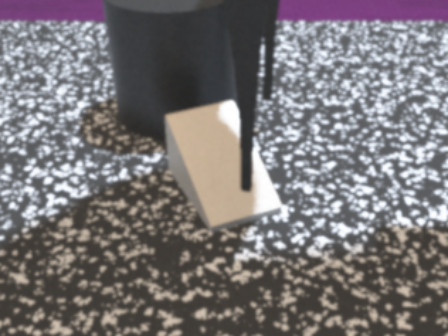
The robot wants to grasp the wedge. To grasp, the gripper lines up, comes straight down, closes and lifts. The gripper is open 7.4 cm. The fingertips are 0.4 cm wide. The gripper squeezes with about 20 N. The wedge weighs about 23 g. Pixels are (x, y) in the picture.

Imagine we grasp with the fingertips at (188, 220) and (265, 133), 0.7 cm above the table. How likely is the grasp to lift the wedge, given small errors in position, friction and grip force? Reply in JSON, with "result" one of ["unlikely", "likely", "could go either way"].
{"result": "could go either way"}
